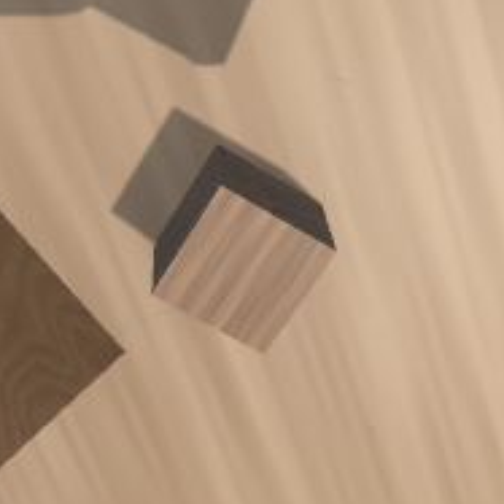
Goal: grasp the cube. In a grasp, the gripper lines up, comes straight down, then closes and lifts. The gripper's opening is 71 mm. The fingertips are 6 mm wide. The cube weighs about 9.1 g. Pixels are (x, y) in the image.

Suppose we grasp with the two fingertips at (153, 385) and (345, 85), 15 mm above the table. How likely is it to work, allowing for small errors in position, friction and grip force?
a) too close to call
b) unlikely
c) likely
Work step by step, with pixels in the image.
Way in: clear.
The fingers overlap it by 10 mm from their tips.
Width at the pads: 24 mm
Once gripped, the pads press on it head-on.
Weight: about 9.1 g
Center of mass: (240, 247), 0 mm horizontally from the middle of where it's gripped
The pads can hold that.
Answer: c
